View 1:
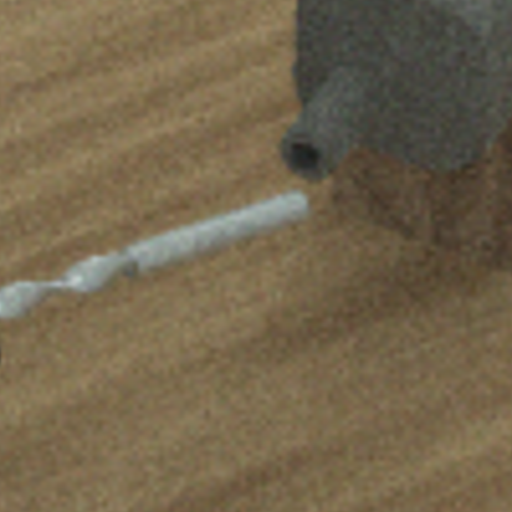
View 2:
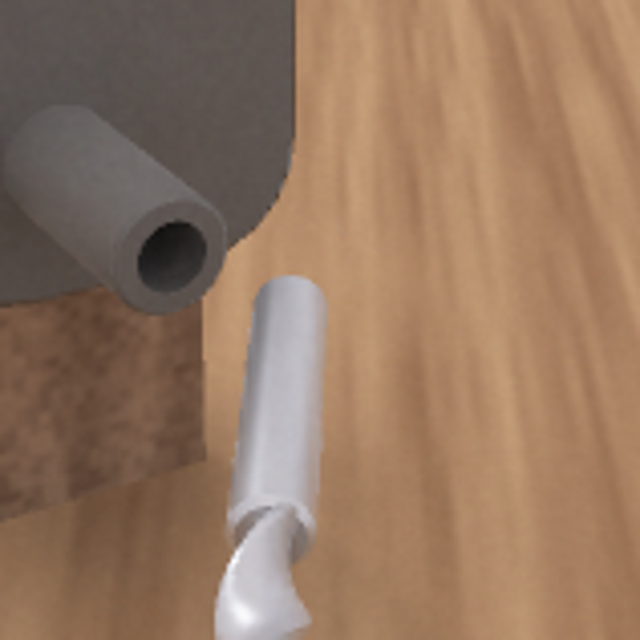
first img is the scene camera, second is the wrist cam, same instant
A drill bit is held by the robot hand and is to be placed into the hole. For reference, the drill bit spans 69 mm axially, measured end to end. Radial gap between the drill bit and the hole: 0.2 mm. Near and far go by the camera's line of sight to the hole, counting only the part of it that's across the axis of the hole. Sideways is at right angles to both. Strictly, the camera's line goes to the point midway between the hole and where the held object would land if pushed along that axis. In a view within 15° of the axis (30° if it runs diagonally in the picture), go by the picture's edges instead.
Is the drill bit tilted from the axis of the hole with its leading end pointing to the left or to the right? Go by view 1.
right
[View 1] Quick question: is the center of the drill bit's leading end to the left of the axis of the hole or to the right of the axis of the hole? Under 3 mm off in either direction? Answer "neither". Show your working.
Leading end at (303, 205), hole at (304, 157)
Gap along the axis ≈ 9.5 mm
Pushed straight in, it lands at (330, 170)
Its miss has a component of 28.3 px to the right
Scale that way ≈ 6.39 px/mm
Offset = 28.3 / 6.39 = 4.4 mm
So: right
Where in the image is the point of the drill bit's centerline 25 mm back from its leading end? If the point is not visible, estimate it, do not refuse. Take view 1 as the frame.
(162, 252)
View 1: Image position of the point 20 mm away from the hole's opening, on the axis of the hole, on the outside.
(246, 230)
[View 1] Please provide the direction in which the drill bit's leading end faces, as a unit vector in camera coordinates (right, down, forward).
[0.84, -0.25, 0.47]
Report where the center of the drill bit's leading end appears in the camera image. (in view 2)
(290, 306)
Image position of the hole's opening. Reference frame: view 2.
(172, 257)
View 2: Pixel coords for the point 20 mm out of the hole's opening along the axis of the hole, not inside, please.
(310, 374)
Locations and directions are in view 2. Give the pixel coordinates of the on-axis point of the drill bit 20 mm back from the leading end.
(278, 443)
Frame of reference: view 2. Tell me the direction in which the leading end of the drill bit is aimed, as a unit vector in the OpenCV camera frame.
[0.03, -0.46, 0.89]
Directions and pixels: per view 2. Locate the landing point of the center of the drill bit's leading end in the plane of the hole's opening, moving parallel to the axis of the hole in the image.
(226, 254)
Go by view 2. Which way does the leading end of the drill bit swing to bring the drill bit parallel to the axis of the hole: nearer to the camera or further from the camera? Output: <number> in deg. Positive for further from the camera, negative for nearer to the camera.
-25
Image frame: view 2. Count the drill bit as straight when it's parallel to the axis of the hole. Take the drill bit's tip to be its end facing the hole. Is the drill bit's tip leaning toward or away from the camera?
It's leaning away from the camera.
